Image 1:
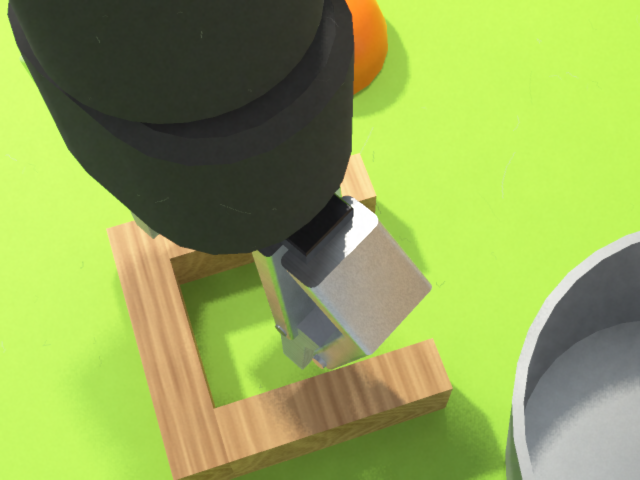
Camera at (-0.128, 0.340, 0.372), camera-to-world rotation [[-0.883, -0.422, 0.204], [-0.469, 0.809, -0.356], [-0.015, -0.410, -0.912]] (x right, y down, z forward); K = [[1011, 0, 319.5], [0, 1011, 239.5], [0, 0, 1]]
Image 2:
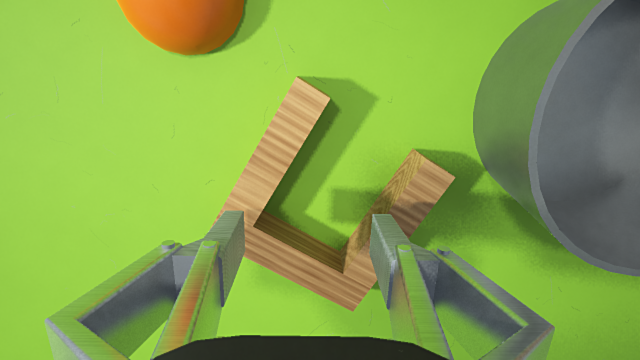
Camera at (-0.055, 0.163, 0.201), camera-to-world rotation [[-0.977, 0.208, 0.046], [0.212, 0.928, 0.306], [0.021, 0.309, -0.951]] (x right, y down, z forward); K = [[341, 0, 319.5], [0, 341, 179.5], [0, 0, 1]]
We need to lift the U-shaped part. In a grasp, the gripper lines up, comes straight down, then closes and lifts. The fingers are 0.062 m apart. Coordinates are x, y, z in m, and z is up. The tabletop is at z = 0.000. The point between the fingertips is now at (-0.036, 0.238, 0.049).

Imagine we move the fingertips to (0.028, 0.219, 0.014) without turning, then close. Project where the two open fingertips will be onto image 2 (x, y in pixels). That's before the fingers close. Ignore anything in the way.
(140, 198) and (247, 201)

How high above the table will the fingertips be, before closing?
0.014 m

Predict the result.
A finger hits the U-shaped part on the way in.

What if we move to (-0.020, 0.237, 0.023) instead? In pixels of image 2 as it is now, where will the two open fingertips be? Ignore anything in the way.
(224, 215) and (334, 218)

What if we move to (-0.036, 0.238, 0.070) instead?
(235, 253) and (378, 256)

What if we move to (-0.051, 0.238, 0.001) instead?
(281, 191) and (380, 194)

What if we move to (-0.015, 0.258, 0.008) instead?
(232, 237) and (331, 239)

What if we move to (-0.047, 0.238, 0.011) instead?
(273, 199) and (377, 202)

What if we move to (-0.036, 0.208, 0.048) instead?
(227, 175) and (360, 179)
